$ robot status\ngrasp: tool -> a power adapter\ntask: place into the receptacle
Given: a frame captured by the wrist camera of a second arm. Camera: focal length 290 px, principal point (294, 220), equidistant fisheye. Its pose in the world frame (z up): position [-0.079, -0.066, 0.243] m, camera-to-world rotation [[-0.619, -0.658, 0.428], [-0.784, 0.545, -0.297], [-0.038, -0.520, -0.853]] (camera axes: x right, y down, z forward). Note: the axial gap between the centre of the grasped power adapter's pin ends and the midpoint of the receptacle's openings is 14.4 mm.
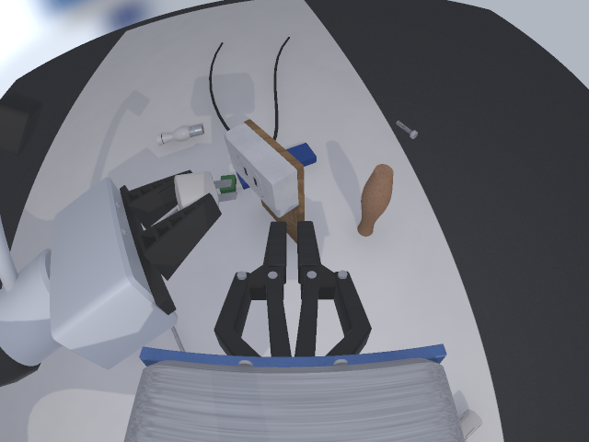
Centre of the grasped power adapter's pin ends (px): (234, 189)
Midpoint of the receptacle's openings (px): (250, 176)
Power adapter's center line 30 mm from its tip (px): (192, 195)
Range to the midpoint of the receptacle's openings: 20.6 cm
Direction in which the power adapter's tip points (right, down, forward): [0.87, -0.17, 0.47]
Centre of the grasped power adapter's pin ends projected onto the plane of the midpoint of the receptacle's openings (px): (251, 178)
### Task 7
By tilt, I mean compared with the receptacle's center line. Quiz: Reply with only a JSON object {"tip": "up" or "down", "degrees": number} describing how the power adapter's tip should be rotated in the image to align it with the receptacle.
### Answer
{"tip": "up", "degrees": 23}
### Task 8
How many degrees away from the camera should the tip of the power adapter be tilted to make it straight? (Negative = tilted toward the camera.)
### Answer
-8°
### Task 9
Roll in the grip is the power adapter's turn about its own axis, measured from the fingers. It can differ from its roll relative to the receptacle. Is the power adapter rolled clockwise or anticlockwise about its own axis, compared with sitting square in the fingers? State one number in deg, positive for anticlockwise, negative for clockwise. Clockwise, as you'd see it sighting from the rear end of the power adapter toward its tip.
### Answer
-19
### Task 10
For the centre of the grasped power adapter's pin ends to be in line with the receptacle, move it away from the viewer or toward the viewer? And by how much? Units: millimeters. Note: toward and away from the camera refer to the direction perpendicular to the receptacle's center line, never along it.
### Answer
Unclear from this view: somewhere between 11.0 mm toward and 1.0 mm away. A closer look or another angle would help.
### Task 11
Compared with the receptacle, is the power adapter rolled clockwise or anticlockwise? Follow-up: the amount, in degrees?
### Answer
Clockwise, 2 deg
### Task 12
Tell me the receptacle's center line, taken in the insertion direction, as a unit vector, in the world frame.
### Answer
[0.00, -1.00, 0.00]
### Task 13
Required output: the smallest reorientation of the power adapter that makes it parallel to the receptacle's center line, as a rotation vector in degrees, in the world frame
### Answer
[-21, 0, 13]
